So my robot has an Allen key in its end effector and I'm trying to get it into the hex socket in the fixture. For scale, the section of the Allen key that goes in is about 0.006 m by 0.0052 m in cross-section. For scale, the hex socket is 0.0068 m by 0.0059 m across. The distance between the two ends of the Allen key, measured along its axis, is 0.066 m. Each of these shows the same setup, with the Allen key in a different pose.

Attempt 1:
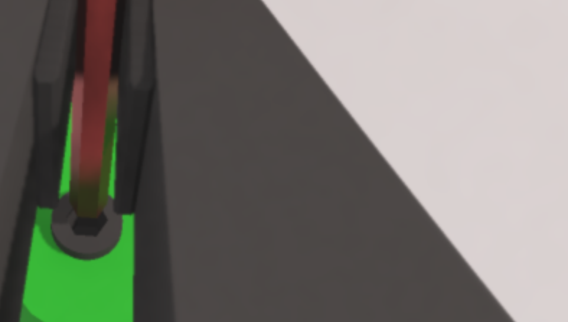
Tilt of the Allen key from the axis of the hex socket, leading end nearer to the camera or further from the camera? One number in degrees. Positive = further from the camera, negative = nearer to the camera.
0
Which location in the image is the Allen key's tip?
(88, 203)
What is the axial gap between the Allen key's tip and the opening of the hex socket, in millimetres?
4 mm

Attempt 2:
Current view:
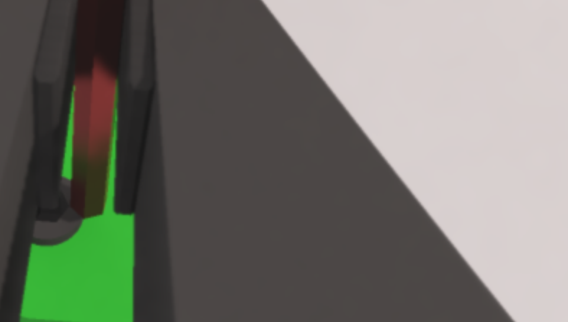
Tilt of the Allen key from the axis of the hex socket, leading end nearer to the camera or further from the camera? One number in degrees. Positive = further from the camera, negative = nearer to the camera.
0
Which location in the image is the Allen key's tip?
(88, 203)
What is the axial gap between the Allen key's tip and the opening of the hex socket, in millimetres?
2 mm
